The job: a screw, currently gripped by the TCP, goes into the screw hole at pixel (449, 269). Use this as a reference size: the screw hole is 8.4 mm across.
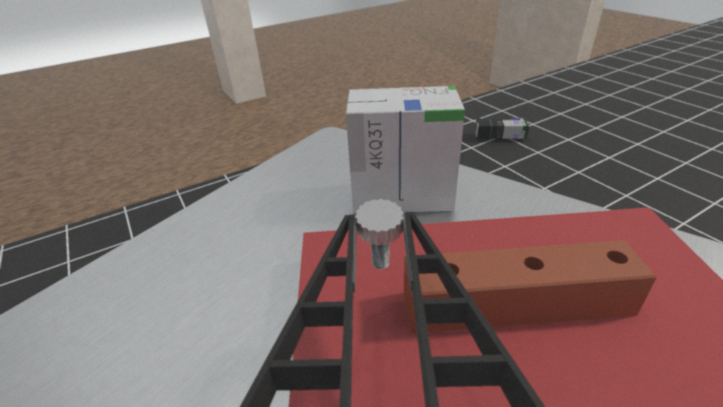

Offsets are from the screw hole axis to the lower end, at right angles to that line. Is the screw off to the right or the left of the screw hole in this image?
The left
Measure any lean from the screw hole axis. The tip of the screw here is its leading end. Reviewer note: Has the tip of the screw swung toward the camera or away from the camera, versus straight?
The tip has swung 5° away from the camera.
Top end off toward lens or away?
toward
